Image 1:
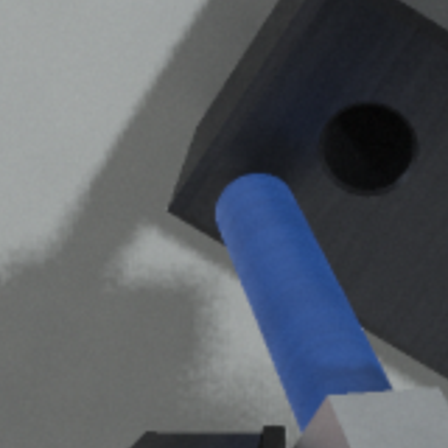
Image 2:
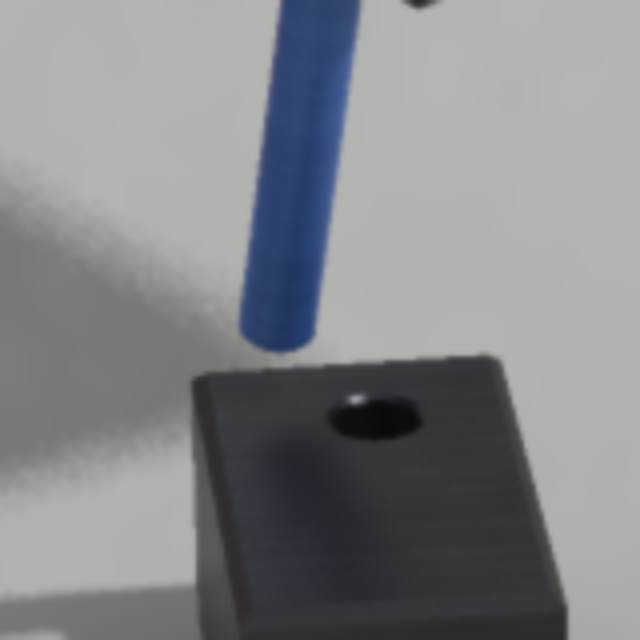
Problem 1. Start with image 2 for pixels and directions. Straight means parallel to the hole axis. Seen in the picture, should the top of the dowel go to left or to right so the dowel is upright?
left
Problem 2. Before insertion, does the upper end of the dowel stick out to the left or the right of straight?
right
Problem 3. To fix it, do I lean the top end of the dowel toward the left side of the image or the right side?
Left side
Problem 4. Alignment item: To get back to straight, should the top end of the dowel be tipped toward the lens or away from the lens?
The top end should be tipped 14.0° away from the lens.
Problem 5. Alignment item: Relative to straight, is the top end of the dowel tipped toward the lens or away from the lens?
The top end is tipped 14.0° toward the lens.
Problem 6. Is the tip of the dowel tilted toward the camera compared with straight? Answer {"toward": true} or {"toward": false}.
{"toward": false}
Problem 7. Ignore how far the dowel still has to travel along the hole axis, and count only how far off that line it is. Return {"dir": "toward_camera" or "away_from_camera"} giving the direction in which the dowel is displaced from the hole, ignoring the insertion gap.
{"dir": "away_from_camera"}
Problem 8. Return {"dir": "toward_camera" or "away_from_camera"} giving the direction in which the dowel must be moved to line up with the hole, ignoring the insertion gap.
{"dir": "toward_camera"}
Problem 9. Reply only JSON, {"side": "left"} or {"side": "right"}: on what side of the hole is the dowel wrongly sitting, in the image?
{"side": "left"}
